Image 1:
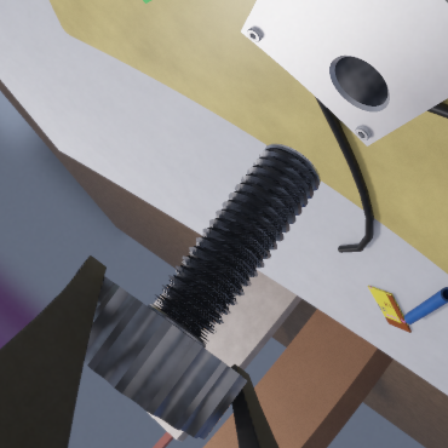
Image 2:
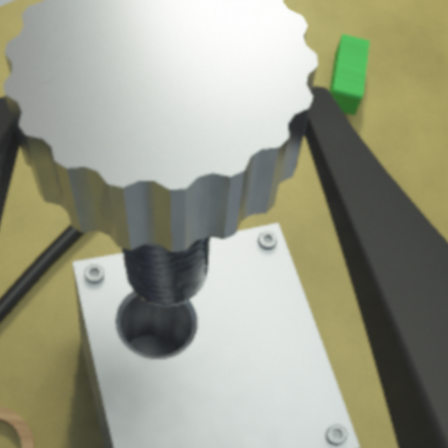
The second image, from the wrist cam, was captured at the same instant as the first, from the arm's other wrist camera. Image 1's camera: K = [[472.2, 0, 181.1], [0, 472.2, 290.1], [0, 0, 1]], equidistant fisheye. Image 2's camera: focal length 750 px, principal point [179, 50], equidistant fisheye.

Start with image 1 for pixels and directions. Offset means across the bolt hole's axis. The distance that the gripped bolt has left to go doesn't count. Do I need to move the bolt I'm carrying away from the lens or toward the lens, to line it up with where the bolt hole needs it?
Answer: I need to move it away from the lens.
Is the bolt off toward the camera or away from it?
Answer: toward
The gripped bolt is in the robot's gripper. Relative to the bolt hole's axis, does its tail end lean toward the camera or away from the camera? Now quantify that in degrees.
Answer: 1.3 deg away
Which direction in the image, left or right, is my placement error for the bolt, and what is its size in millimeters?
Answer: Right, 1.0 mm
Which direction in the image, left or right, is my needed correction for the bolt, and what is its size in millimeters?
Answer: Left, 1.0 mm
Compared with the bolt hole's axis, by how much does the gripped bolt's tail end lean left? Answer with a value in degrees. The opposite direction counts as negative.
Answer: -4.5
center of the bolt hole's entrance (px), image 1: [358, 84]
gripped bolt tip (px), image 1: [293, 165]
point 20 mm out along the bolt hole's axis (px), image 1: [328, 119]
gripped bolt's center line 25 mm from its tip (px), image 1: [246, 230]
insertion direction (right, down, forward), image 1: [0.65, -0.75, 0.12]
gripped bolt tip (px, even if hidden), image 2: [166, 270]
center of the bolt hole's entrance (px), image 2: [156, 321]
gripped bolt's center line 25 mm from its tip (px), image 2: [165, 220]
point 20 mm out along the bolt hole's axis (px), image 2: [160, 294]
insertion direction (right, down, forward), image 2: [-0.08, 0.67, 0.74]
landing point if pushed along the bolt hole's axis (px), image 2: [157, 331]
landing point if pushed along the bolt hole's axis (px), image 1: [364, 82]
